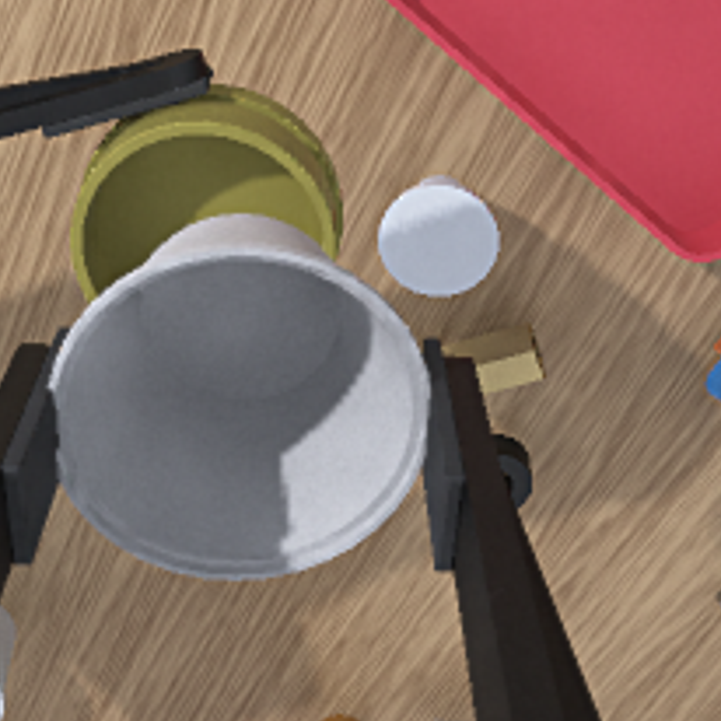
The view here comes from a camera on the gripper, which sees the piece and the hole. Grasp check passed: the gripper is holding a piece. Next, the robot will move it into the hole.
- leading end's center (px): (241, 312)
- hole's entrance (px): (204, 251)
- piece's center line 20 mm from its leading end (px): (242, 369)
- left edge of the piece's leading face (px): (135, 294)
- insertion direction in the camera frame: [-0.04, -0.40, 0.91]
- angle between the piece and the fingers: 6 degrees
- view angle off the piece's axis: 26 degrees
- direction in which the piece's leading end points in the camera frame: [-0.11, -0.41, 0.91]
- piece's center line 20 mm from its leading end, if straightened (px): (232, 368)
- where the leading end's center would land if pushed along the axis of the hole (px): (251, 245)
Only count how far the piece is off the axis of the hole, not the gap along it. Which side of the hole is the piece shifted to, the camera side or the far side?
The camera side, 3.3 mm.
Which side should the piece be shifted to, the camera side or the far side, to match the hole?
The far side, 3.3 mm.
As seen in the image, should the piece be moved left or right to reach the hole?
Left
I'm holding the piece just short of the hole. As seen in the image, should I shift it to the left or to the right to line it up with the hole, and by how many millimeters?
To the left, 8.7 mm
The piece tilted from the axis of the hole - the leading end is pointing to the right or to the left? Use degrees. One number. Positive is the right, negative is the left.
-4
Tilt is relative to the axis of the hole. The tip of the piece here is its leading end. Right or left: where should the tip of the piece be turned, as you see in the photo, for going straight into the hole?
right
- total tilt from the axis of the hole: 4 degrees
